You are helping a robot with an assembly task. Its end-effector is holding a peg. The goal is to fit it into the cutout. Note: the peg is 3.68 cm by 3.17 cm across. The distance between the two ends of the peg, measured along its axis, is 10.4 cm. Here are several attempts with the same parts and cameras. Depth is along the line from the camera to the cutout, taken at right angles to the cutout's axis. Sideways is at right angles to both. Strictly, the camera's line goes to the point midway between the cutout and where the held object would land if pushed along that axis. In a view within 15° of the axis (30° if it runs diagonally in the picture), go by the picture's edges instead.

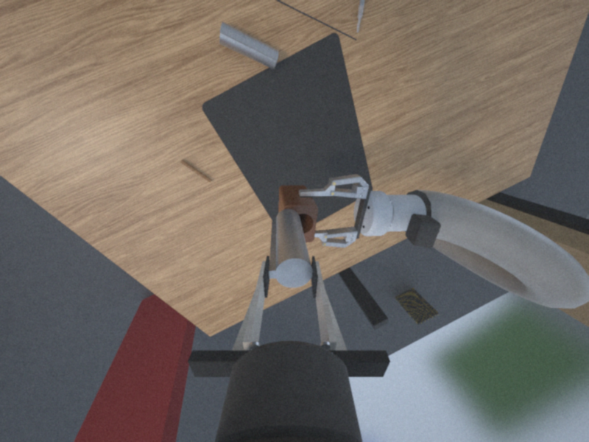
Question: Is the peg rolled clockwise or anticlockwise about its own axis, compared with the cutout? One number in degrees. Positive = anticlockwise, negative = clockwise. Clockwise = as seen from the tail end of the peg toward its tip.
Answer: +2.1
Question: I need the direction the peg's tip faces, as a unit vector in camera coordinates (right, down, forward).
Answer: [-0.08, -0.42, 0.90]

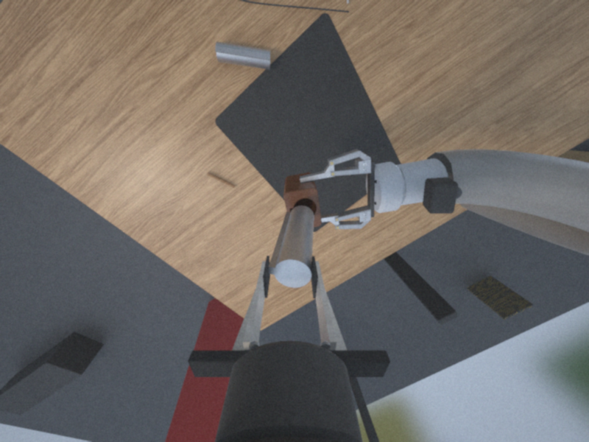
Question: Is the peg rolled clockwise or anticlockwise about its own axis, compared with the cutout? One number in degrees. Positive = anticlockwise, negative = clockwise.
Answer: -16.4
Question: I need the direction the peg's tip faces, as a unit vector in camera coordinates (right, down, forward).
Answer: [0.12, -0.47, 0.88]

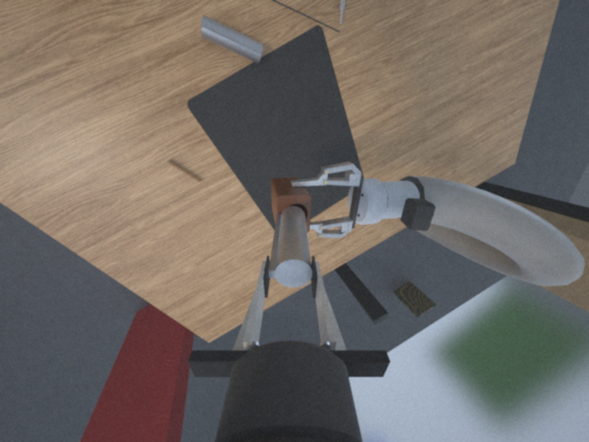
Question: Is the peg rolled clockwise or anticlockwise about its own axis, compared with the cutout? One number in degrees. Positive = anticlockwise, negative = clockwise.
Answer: +0.7
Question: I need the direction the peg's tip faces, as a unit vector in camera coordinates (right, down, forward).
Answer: [-0.01, -0.46, 0.89]

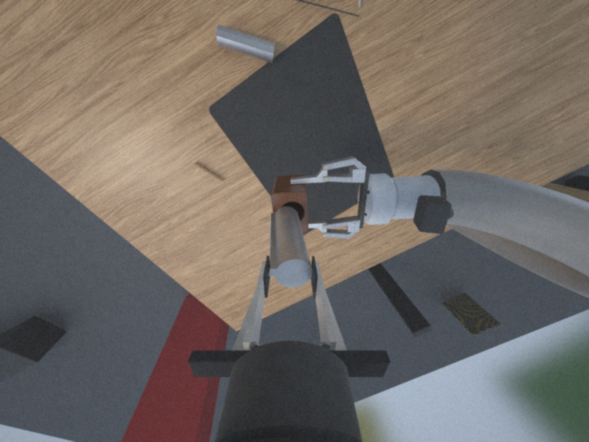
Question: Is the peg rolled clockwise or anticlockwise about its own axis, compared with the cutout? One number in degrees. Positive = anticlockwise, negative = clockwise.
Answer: -14.2
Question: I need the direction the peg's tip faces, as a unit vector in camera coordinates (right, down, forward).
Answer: [-0.10, -0.46, 0.89]
